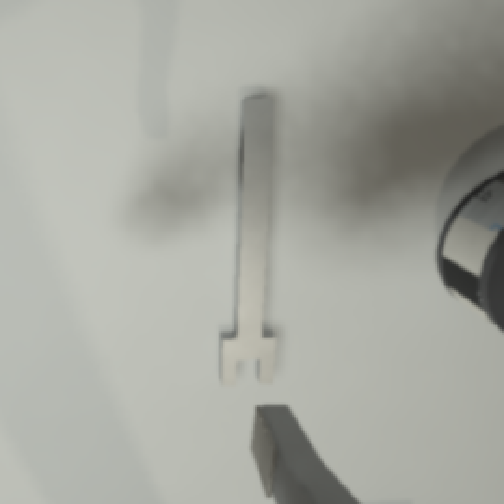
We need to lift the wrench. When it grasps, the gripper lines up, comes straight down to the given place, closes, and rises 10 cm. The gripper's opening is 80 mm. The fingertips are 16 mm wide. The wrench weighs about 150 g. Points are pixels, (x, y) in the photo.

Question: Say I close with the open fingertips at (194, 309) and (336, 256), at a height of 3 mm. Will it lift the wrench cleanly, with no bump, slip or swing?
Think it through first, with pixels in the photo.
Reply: Way in: clear.
The fingers overlap it by 4 mm from their tips.
Width at the pads: 18 mm
Once gripped, the pads press on it head-on.
Weight: about 150 g
Center of mass: (250, 266), 13 mm horizontally from the middle of where it's gripped
The pads can hold that.
Answer: Yes.
